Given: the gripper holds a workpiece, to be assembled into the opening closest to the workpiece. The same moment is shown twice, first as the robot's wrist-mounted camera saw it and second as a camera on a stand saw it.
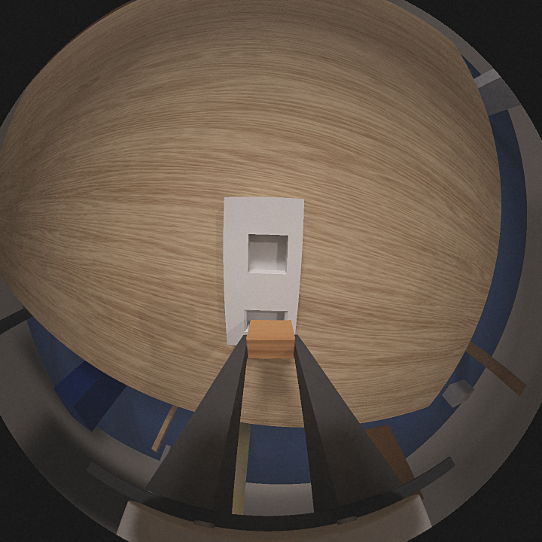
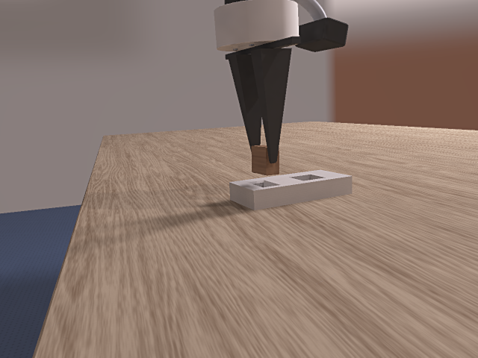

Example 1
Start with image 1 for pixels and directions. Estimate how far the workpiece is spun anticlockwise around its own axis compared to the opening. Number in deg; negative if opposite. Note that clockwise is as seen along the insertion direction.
1.8
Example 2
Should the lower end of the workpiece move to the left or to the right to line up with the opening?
Left
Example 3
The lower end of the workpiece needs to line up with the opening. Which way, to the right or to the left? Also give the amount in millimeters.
4.3 mm left
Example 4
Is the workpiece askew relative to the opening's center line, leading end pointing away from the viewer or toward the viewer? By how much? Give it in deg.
2.2° away
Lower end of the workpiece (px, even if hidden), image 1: (270,328)
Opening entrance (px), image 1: (265,322)
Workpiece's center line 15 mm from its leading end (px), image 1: (270,338)
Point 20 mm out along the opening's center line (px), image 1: (265,334)
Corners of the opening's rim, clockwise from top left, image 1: (246,311), (285,313), (284,331), (246,330)
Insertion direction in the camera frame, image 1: [0.01, -0.22, 0.98]
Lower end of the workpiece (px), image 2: (265,173)
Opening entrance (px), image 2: (263,183)
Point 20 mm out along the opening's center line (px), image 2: (262,165)
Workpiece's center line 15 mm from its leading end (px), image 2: (265,159)
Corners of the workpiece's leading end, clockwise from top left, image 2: (252,172), (264,171), (278,174), (266,175)
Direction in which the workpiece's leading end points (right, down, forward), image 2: [0.02, 0.99, 0.15]
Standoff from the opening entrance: 11.7 mm
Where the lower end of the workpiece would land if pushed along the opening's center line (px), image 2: (265,184)
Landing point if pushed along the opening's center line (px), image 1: (270,321)
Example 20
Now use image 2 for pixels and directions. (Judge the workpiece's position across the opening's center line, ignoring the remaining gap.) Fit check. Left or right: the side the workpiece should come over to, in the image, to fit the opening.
Left
